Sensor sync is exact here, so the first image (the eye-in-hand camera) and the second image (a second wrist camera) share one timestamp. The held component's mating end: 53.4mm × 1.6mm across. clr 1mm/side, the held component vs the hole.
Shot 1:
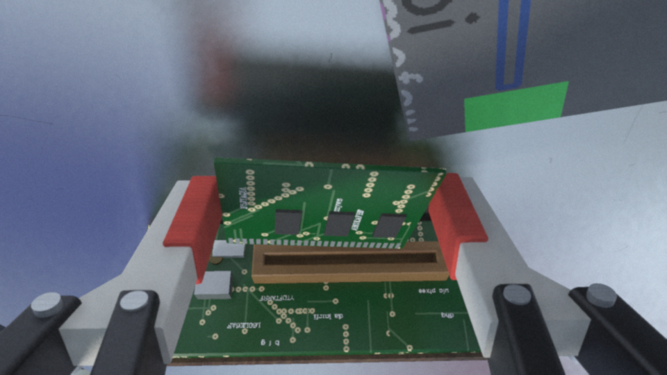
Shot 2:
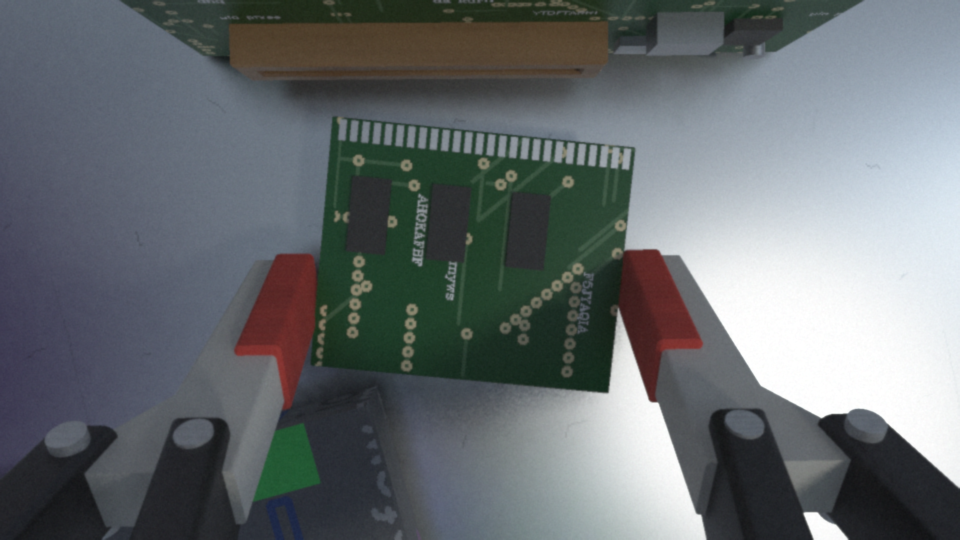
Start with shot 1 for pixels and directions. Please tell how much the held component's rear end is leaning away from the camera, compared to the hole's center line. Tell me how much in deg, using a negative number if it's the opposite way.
0.5
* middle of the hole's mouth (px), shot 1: [350, 257]
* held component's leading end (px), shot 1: [316, 243]
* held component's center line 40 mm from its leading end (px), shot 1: [331, 174]
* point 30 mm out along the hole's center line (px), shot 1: [354, 215]
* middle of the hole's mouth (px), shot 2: [422, 72]
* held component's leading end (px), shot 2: [484, 132]
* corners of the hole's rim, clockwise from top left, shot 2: [259, 71], [581, 69], [578, 73], [265, 76]
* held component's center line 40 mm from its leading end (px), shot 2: [462, 356]
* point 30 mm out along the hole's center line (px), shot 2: [424, 244]
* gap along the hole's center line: 10.4 mm
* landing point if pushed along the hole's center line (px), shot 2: [484, 72]
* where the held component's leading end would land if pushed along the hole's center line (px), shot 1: [317, 256]
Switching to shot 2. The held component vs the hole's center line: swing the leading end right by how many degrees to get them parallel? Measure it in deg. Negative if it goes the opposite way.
-6.4
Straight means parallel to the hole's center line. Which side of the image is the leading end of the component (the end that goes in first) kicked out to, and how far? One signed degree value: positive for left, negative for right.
-6.4°
